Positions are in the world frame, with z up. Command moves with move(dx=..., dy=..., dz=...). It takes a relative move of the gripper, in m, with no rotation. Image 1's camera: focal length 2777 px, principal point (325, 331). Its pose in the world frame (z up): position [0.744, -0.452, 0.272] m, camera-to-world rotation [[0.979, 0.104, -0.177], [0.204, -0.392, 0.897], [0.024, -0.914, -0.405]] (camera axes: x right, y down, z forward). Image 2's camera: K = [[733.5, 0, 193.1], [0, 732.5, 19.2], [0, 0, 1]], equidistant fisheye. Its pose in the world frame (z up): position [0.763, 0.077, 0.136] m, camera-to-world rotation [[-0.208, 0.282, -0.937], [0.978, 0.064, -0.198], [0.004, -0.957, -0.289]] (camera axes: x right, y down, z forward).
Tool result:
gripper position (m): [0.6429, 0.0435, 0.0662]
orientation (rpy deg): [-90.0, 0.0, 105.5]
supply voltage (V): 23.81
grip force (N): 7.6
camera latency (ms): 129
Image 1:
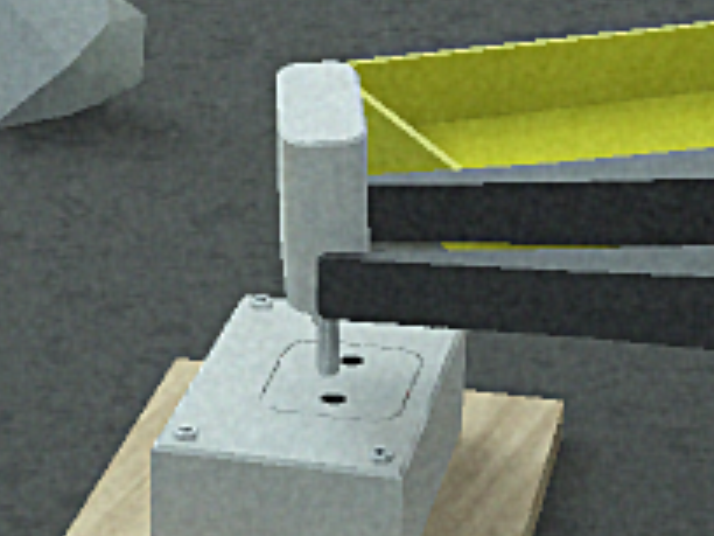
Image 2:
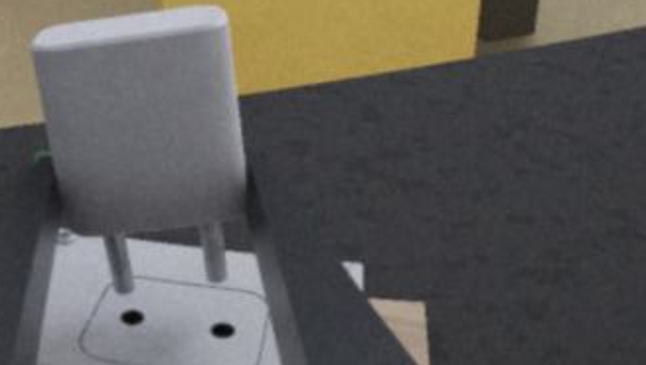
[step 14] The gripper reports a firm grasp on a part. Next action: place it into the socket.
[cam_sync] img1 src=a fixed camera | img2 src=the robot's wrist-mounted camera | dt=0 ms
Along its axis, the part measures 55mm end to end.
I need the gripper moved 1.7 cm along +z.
move(dx=0.0000, dy=0.0000, dz=0.0170)

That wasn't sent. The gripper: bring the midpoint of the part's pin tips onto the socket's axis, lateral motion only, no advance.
move(dx=0.0033, dy=0.0019, dz=0.0000)
